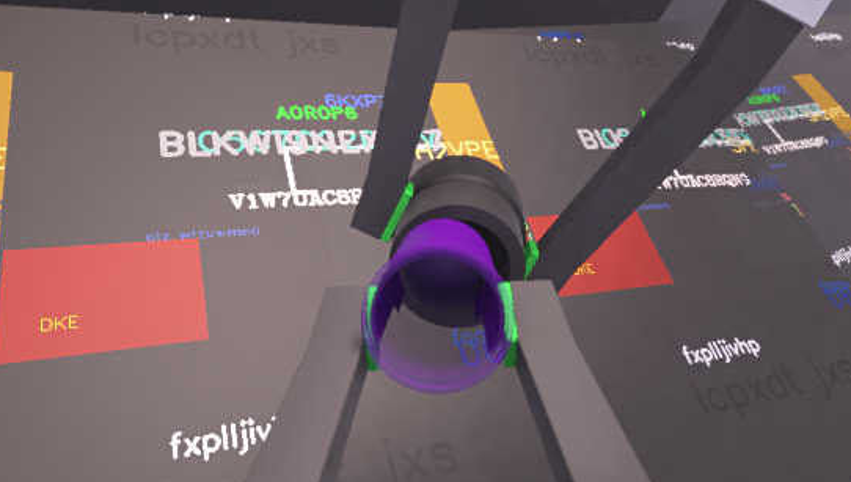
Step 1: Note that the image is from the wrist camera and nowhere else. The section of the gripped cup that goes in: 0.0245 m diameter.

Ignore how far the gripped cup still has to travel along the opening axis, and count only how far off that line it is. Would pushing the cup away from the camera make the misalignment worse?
No

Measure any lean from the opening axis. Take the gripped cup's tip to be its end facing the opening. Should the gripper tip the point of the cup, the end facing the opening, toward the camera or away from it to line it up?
Toward the camera

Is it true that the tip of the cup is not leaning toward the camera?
Yes

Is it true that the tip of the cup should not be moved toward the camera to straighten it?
No

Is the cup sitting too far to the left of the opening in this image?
Yes

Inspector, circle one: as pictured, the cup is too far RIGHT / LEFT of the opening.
Left
